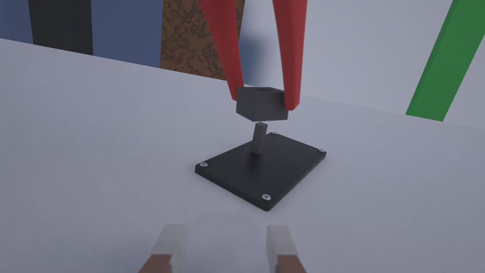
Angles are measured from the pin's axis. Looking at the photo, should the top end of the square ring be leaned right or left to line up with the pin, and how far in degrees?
Right, 6°
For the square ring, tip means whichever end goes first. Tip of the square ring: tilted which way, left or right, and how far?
6° to the right
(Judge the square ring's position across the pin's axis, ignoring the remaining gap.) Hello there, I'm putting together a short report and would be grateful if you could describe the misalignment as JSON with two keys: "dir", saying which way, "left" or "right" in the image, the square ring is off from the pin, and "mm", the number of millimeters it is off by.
{"dir": "left", "mm": 1.8}
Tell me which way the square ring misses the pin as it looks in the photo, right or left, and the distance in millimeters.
Left, 1.8 millimeters
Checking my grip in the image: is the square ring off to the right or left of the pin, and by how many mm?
Left, 1.8 mm
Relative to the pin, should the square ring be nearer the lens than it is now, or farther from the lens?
Farther
